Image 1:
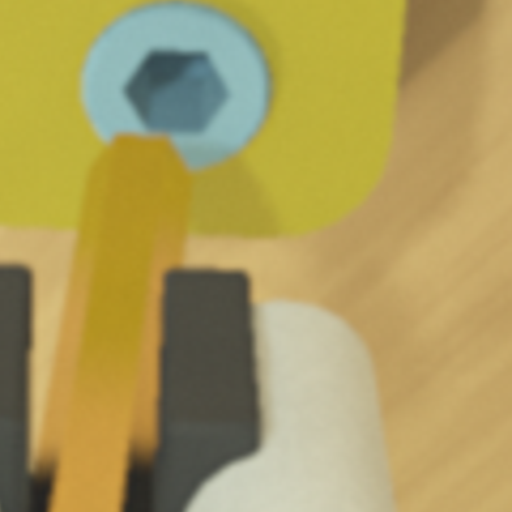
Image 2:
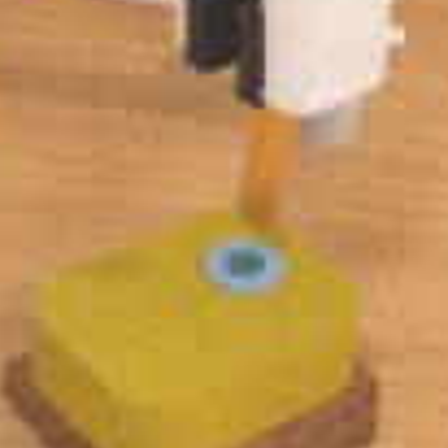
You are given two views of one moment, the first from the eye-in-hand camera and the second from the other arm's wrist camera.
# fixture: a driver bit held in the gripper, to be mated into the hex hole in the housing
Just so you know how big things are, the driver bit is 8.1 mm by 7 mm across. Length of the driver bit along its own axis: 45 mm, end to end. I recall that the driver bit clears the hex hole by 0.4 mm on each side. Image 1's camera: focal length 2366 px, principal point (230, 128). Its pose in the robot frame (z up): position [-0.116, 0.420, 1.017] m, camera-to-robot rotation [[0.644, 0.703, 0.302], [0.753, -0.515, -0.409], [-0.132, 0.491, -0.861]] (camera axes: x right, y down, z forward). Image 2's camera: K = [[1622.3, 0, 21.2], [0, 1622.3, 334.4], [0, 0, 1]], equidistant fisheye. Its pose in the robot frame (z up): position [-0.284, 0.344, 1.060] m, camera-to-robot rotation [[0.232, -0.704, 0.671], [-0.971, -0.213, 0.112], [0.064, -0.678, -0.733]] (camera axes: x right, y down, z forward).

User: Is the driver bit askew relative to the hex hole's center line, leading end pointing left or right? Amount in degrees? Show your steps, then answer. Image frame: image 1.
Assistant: Leading end at (141, 168)
30 mm back along its center line: (104, 417)
If it were straight, that would be at (123, 404)
The difference has a component of 18.1 px left
At about 15.23 px/mm, that's 18.1 / 15.23 = 1.2 mm
Its rear end leans asin(1.2 / 30) = 2° that way, so its leading end points right
Final answer: 2 degrees right
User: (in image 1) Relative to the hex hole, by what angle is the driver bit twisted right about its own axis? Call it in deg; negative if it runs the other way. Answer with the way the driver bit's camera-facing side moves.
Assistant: 0
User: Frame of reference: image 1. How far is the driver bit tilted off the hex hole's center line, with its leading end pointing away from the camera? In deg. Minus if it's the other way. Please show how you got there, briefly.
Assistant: Leading end at (141, 168)
30 mm back along its center line: (104, 417)
If it were straight, that would be at (123, 404)
The difference has a component of 14.0 px away from the camera
At about 12.24 px/mm, that's 14.0 / 12.24 = 1.1 mm
Its rear end leans asin(1.1 / 30) = 2° that way, so its leading end points toward the camera
Final answer: -2
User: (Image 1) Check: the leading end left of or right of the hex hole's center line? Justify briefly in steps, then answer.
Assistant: Leading end at (141, 168), hex hole at (176, 92)
Gap along the axis ≈ 12.1 mm
Pushed straight in, it lands at (147, 91)
Its miss has a component of 28.9 px left
Scale that way ≈ 12.35 px/mm
Offset = 28.9 / 12.35 = 2.3 mm
Final answer: Left
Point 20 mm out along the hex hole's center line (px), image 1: (169, 224)
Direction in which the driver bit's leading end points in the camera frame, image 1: [0.05, -0.53, 0.85]
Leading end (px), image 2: (257, 217)
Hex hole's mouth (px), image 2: (243, 262)
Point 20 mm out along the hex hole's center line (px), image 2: (252, 176)
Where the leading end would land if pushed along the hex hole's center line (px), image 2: (251, 269)
